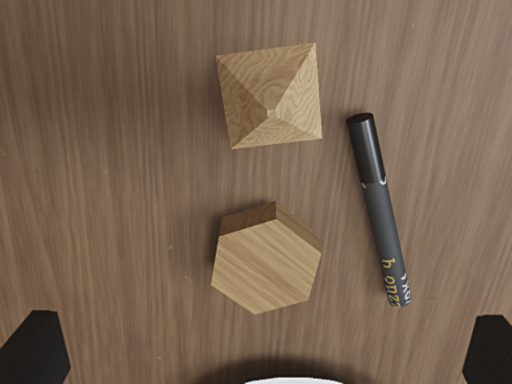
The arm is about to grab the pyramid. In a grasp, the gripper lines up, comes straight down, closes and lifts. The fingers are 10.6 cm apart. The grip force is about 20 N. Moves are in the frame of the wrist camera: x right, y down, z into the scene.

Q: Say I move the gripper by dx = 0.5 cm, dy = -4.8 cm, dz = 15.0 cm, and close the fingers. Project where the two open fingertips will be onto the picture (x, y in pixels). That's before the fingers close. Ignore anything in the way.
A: (179, 176) and (357, 177)

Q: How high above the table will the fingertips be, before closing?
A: 2.1 cm

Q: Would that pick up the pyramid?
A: No.

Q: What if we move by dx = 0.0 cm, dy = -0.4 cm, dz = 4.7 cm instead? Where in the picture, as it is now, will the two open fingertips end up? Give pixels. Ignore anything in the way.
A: (119, 287) and (407, 289)

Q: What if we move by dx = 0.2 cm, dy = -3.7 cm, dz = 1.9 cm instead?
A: (98, 199) and (446, 201)

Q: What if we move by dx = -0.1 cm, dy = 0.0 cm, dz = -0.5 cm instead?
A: (52, 346) and (473, 350)

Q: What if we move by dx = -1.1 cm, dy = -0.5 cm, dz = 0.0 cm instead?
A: (25, 319) and (427, 323)

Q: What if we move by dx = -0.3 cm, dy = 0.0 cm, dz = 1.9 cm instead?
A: (83, 319) and (429, 322)
